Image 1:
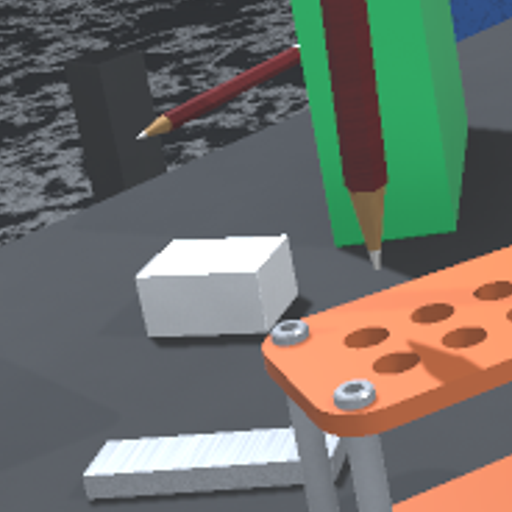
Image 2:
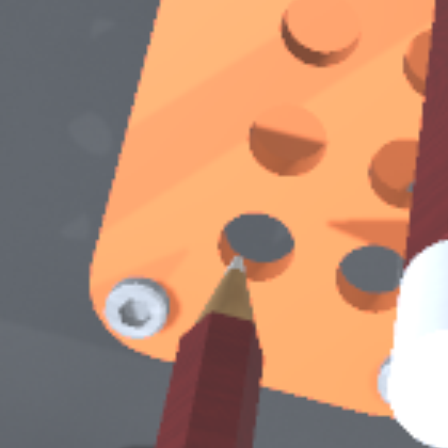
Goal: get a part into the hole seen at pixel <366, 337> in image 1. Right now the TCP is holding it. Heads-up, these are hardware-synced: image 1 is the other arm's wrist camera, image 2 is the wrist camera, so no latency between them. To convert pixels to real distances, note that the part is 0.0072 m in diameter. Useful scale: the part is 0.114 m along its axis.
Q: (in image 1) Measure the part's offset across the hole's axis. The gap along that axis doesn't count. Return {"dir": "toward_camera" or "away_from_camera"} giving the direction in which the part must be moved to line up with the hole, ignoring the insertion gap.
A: {"dir": "toward_camera"}

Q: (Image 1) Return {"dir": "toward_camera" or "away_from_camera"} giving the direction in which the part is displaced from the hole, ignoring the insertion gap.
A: {"dir": "away_from_camera"}

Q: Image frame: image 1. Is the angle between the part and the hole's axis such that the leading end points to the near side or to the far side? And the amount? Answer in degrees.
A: 3 degrees to the far side

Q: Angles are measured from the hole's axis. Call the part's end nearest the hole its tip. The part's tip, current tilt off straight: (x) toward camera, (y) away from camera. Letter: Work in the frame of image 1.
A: y

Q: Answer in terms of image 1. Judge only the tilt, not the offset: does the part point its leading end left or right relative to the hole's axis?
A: left

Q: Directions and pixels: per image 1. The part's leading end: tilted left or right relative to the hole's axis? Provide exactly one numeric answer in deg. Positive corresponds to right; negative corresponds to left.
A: -2
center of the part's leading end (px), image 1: [377, 269]
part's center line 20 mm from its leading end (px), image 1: [362, 156]
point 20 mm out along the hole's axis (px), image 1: [346, 225]
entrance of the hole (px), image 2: [256, 247]
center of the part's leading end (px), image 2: [238, 258]
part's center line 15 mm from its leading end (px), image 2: [222, 346]
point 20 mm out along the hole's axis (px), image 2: [223, 358]
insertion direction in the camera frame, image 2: [0.00, -0.30, 0.95]
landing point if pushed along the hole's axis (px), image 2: [254, 206]
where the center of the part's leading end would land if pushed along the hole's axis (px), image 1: [387, 326]

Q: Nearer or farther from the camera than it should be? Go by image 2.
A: nearer

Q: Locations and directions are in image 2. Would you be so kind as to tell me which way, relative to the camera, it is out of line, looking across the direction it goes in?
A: Toward the camera

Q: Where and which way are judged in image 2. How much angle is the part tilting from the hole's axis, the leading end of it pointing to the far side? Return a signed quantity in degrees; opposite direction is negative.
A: +1
